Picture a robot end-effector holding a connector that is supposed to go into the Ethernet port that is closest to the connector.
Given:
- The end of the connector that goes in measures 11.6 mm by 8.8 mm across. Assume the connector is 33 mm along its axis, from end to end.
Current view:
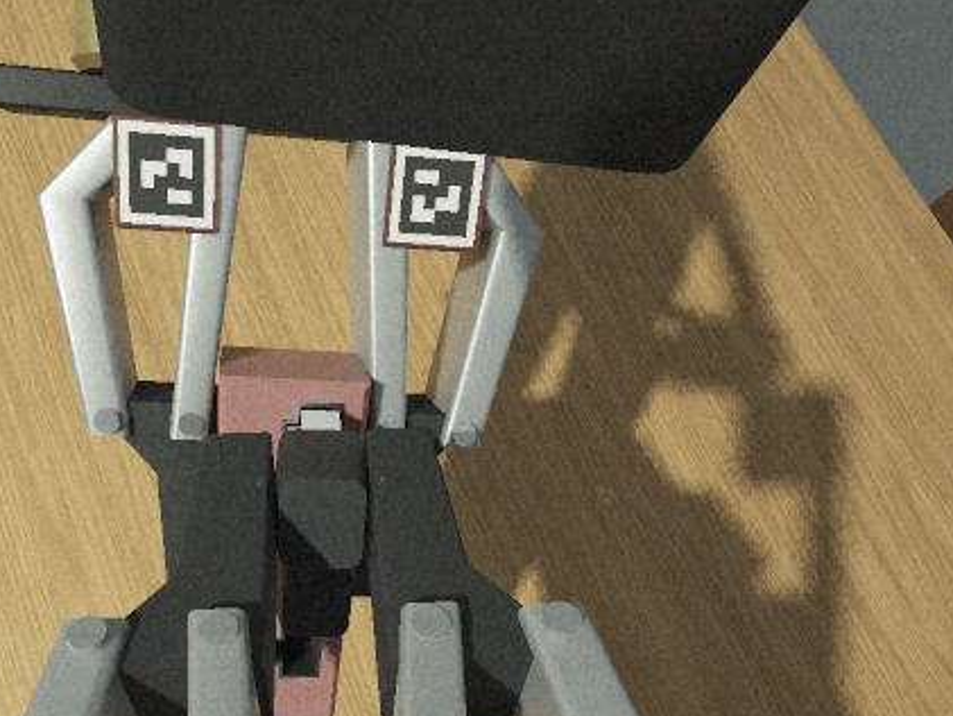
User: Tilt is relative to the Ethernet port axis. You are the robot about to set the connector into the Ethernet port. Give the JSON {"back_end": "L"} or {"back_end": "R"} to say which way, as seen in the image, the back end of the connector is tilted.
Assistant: {"back_end": "L"}
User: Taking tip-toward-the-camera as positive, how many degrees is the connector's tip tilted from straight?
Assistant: -2 degrees
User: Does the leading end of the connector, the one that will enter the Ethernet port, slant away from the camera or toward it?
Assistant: away
